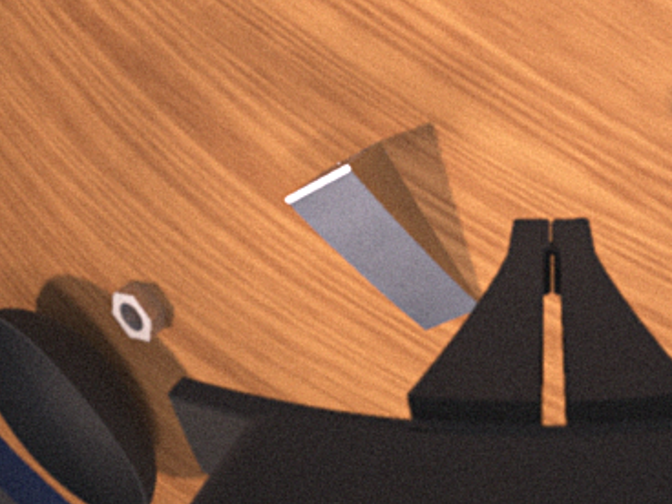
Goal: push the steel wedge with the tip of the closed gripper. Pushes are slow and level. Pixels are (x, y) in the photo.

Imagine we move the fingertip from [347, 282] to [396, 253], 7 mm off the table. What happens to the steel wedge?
It slides, and turns counterclockwise by about 30° (seen from above).
